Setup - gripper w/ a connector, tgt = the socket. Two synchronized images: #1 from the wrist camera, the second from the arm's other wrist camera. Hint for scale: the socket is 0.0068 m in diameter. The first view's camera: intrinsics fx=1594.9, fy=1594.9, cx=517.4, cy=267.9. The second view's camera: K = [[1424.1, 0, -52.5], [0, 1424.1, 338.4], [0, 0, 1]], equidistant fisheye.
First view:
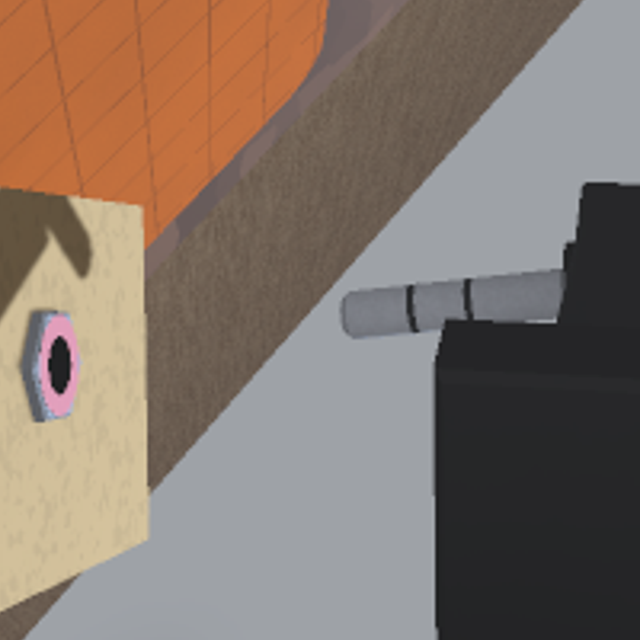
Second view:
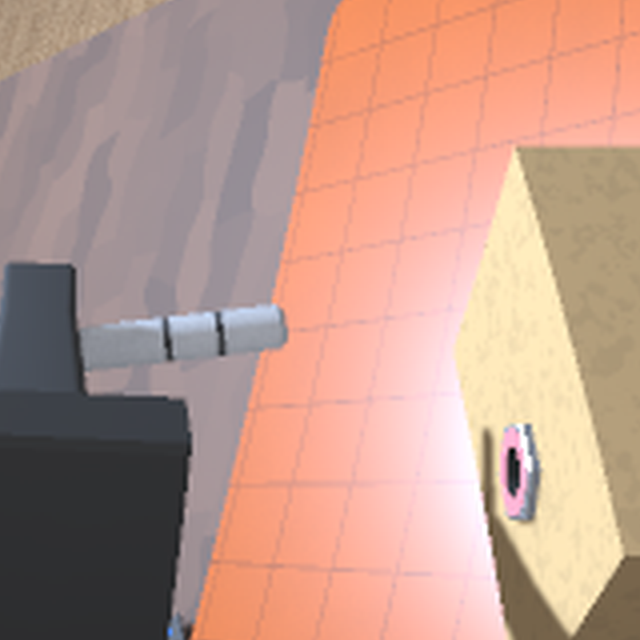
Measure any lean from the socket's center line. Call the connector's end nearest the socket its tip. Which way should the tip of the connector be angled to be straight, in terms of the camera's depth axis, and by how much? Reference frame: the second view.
Away from the camera, 2°
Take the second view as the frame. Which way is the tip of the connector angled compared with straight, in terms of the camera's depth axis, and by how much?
Toward the camera, 2°
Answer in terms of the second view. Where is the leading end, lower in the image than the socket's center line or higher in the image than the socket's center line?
higher
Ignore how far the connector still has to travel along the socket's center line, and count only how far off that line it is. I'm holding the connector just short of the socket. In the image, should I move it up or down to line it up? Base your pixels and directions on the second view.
down
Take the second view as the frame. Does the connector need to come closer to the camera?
Yes.
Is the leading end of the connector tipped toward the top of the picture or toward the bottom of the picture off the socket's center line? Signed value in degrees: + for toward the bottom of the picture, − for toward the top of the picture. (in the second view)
-5
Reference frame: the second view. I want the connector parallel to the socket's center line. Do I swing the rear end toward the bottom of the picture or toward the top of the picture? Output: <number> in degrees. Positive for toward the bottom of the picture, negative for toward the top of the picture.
-5
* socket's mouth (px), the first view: (59, 365)
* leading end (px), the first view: (344, 316)
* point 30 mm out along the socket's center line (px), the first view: (316, 361)
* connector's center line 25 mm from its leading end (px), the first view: (533, 296)
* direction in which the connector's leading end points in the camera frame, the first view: [-0.98, 0.11, 0.15]
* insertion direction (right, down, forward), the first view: [-0.99, 0.02, 0.10]
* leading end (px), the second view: (285, 326)
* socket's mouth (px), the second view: (512, 472)
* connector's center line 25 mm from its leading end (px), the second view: (111, 346)
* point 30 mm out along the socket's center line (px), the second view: (290, 480)
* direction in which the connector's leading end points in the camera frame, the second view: [0.98, -0.12, -0.13]
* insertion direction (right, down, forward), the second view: [1.00, -0.03, -0.09]
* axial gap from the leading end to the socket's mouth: 27.3 mm
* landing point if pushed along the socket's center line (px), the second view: (469, 321)
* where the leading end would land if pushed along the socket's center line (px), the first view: (141, 320)
